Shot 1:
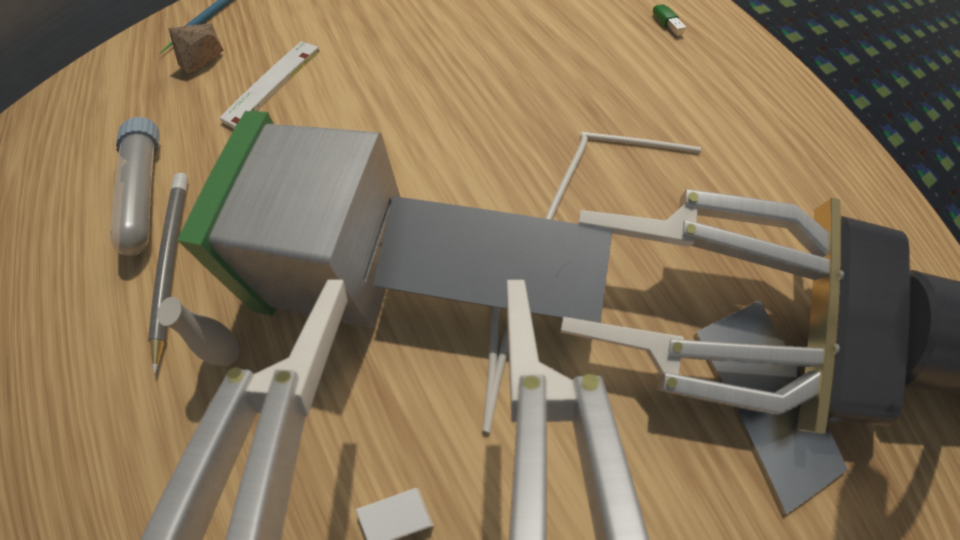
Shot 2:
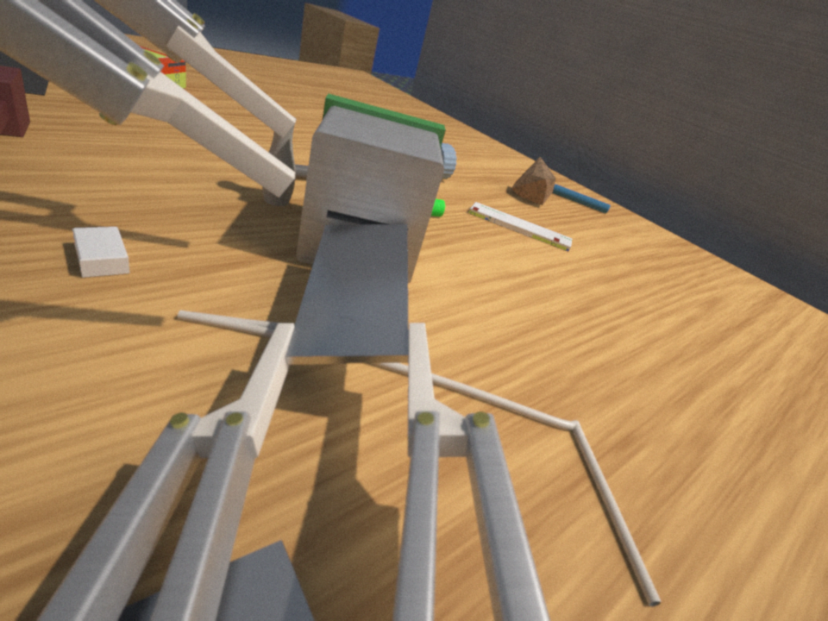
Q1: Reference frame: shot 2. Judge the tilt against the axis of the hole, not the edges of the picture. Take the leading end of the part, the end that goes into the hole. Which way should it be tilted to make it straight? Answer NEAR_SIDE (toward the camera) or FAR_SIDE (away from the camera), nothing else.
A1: FAR_SIDE

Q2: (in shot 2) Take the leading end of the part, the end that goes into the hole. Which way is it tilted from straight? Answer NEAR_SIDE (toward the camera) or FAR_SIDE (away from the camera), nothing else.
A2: NEAR_SIDE

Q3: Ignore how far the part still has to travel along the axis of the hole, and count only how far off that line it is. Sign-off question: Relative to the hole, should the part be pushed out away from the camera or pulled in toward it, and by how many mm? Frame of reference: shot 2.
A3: In toward the camera, 1.8 mm

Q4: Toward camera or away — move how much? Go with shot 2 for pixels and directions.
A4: 1.8 mm toward the camera.

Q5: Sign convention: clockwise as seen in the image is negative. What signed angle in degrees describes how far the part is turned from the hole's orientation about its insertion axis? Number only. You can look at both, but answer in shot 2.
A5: 15

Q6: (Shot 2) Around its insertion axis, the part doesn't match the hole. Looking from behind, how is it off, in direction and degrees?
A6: Counter-clockwise by 15°
